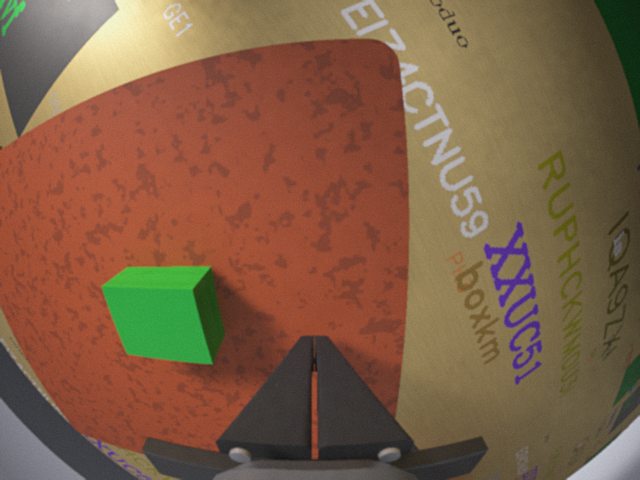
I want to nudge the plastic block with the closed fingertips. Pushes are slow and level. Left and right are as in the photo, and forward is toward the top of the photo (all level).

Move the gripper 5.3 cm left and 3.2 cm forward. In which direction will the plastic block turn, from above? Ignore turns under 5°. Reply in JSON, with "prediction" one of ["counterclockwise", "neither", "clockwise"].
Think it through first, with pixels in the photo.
The push goes from (314, 339) to (187, 273).
In the photo, it goes mostly left.
The center of mass is at (164, 313). Projected to the push's height, it's at (170, 306).
The push's line passes above the center of mass.
Pushing left, above the center of mass, turns it counterclockwise.
Answer: {"prediction": "counterclockwise"}
